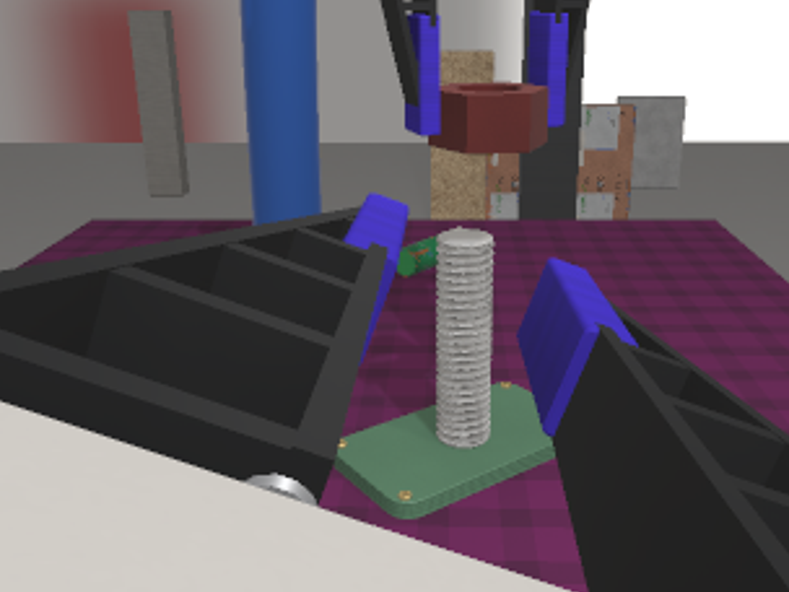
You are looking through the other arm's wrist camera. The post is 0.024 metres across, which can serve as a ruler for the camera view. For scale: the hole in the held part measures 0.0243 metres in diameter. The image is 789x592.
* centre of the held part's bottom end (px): (488, 144)
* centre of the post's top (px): (464, 236)
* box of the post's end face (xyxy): [438, 229, 491, 244]
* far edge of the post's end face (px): (465, 229)
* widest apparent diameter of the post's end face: 54 px
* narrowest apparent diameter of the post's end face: 15 px
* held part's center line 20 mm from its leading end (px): (489, 89)
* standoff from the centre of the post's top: 4.01 cm
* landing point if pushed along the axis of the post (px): (486, 248)
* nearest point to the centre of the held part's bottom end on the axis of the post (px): (465, 137)
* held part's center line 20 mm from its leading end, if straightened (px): (489, 89)
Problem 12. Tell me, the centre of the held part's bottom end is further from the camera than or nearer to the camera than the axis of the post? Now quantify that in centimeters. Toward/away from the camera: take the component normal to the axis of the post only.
Hard to tell from this view: somewhere between 2.50 cm nearer and 0.90 cm nearer. A closer look or another angle would help.
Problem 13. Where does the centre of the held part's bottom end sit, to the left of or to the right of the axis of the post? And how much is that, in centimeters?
right, 0.85 cm
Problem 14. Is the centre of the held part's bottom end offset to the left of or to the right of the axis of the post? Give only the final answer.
right
